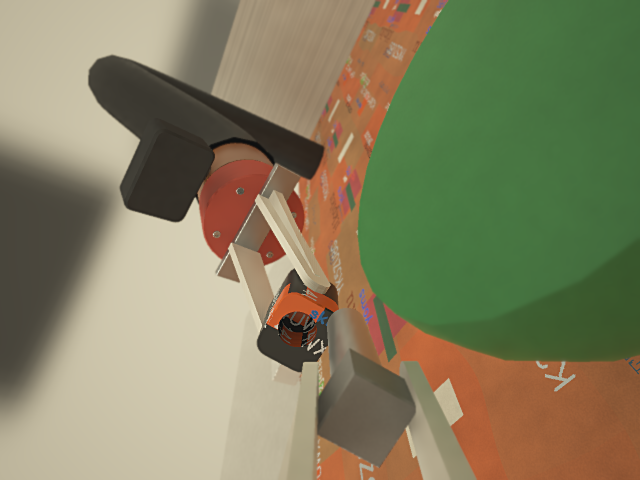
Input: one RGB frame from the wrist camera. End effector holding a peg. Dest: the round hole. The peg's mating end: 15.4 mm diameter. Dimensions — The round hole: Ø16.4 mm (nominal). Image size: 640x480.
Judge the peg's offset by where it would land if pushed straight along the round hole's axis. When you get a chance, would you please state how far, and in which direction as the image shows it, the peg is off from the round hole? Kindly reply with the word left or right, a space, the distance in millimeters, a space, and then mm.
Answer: right 19.8 mm
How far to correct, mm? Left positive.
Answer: 19.8 mm
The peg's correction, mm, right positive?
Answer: -19.8 mm
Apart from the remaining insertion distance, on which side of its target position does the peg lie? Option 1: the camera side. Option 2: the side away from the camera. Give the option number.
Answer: 1
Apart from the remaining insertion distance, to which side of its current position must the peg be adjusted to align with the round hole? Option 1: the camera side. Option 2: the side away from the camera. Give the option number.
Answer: 2
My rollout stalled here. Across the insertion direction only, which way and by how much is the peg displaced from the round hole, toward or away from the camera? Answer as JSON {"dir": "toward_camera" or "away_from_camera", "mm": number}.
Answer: {"dir": "toward_camera", "mm": 6.5}
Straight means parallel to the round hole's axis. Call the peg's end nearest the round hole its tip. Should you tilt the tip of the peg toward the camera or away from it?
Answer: toward
